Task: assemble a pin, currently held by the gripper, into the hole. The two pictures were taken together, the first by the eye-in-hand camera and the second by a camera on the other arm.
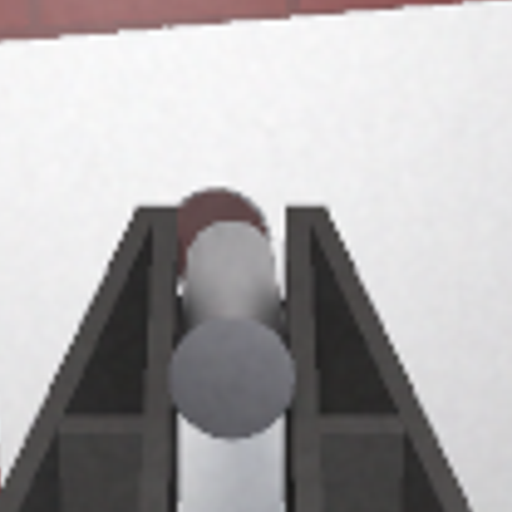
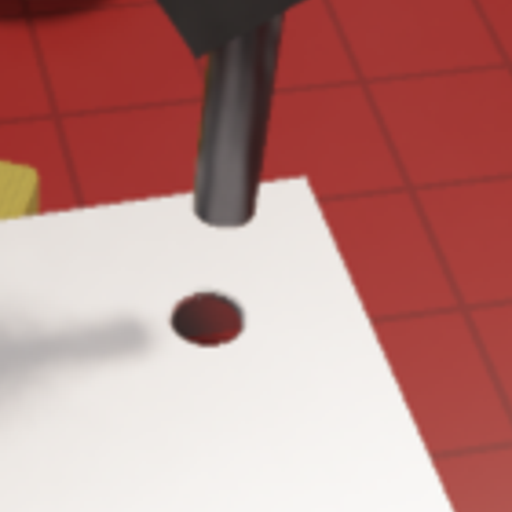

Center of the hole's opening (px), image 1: [216, 242]
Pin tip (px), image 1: [230, 265]
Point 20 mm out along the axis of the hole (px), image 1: [233, 274]
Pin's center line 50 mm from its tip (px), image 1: [231, 360]
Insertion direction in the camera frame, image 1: [-0.07, -0.17, 0.98]
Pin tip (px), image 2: [224, 207]
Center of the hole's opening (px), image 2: [207, 317]
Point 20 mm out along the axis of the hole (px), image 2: [222, 191]
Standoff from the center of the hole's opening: 17.5 mm
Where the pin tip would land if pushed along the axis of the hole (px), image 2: [210, 316]
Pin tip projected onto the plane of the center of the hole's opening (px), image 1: [216, 238]
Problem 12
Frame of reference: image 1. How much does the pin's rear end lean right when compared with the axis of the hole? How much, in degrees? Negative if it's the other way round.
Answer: -4
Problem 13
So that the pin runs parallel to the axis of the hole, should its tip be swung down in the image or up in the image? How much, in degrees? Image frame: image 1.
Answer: Up, 1°
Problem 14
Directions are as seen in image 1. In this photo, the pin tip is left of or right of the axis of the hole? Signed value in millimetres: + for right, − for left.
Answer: 0.0
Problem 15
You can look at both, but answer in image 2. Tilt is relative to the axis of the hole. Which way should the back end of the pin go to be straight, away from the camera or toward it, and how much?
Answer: Toward the camera, 4 degrees.
